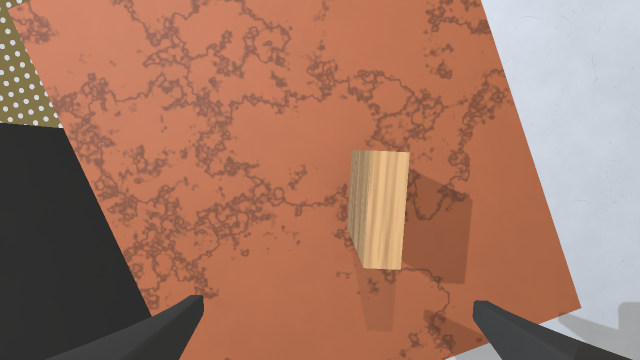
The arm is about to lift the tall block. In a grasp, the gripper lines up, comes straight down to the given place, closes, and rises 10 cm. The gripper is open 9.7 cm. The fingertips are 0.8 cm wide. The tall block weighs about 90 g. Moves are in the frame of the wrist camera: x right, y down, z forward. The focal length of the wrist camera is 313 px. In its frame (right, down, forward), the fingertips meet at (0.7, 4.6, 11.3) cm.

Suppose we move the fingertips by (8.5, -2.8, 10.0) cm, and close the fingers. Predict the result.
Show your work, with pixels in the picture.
Open fingertips: (383, 203) and (525, 207)
Their height above the table: 6.8 cm
Way in: a finger hits the tall block at (394, 206).
Answer: A finger hits the tall block on the way in.

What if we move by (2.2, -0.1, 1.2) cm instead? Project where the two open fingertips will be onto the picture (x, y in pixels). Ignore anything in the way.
(270, 291) and (513, 295)

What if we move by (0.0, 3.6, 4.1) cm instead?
(234, 345) and (432, 348)
